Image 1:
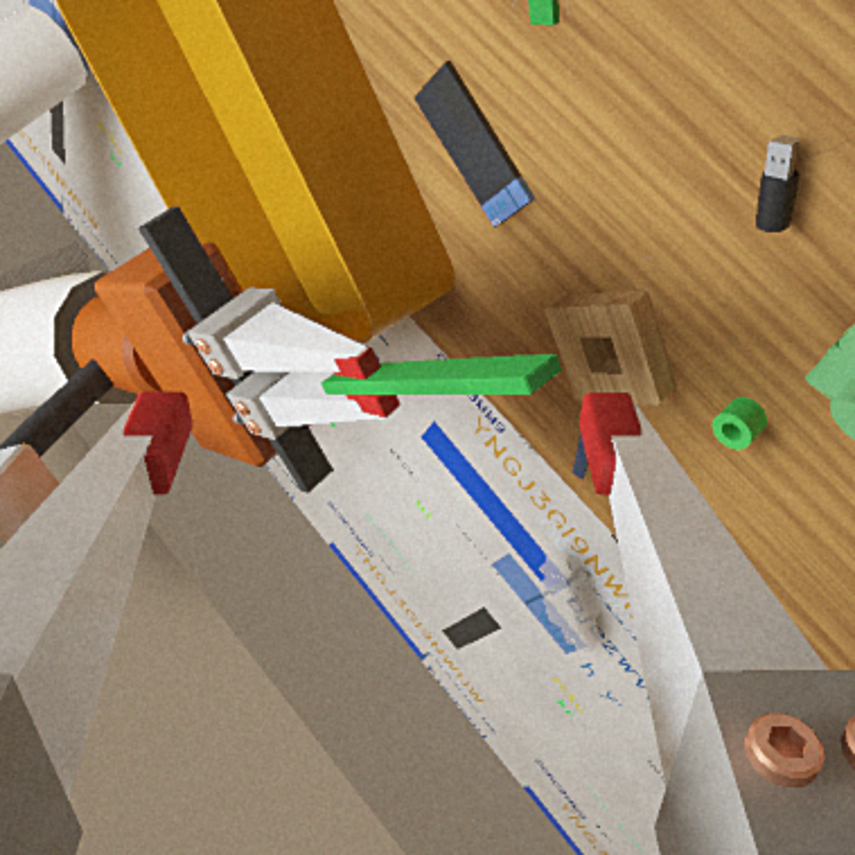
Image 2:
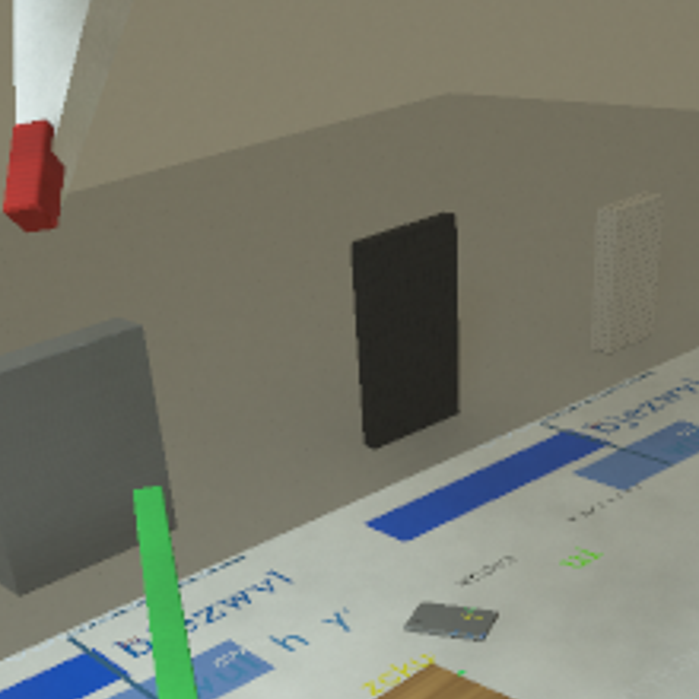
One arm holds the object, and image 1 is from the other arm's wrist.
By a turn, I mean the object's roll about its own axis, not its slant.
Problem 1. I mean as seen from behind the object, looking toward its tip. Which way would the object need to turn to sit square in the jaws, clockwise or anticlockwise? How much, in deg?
7.0° clockwise
